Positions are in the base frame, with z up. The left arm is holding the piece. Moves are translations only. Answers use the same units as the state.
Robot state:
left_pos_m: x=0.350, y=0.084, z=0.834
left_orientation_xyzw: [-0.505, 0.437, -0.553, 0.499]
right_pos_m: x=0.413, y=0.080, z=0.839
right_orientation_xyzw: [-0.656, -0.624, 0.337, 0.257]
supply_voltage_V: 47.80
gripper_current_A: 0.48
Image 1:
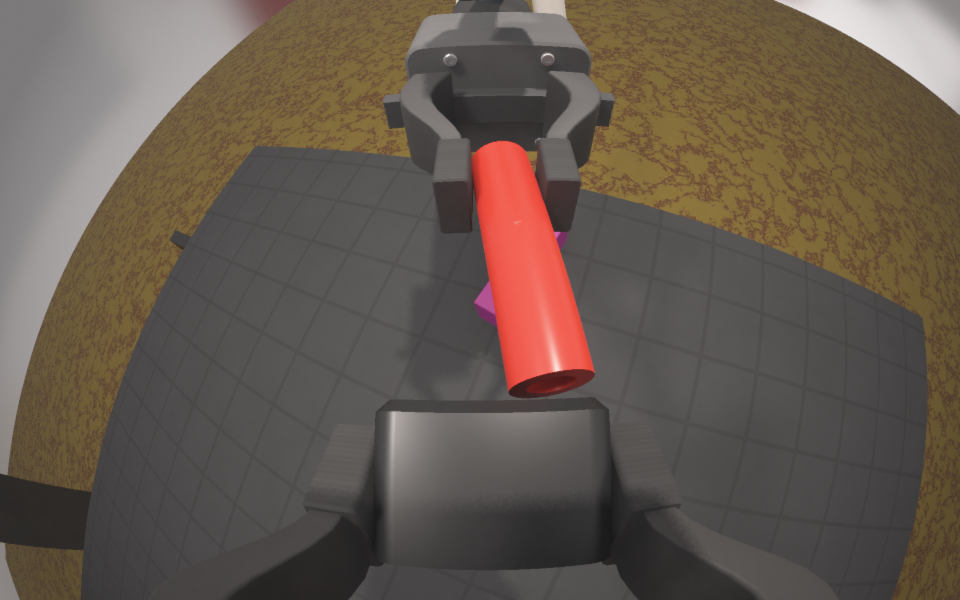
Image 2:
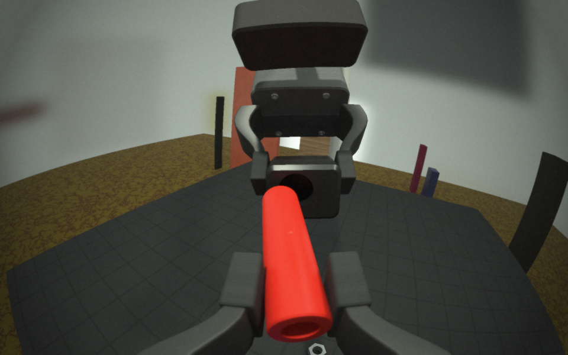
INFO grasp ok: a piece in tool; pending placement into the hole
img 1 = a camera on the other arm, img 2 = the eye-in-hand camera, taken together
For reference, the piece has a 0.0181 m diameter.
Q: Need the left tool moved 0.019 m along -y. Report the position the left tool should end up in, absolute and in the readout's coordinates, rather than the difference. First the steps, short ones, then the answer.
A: Now at x=0.350, y=0.084, z=0.834
Move by x=0.000, y=-0.019, z=0.000
x: 0.350 + 0.000 = 0.350
y: 0.084 - 0.019 = 0.065
z: 0.834 + 0.000 = 0.834
=> x=0.350, y=0.065, z=0.834
